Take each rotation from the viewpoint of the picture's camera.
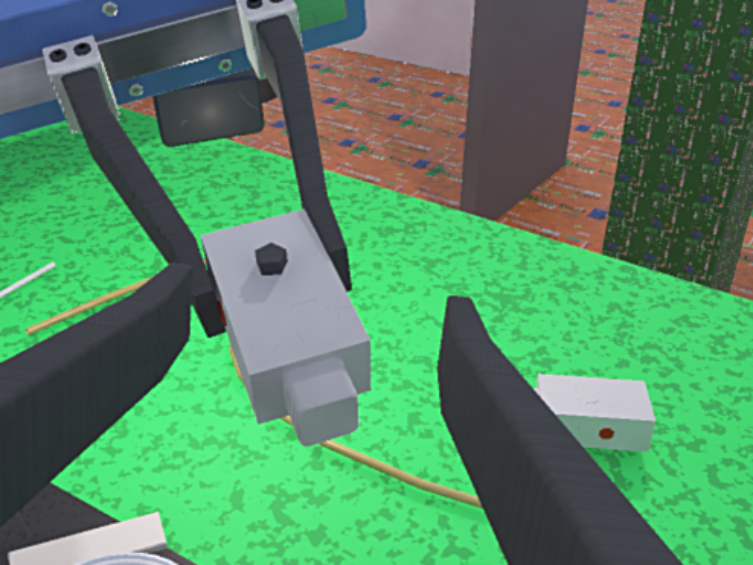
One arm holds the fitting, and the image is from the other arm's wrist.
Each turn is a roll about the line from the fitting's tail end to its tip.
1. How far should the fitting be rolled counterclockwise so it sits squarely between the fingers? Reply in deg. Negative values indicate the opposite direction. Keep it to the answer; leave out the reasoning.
+4
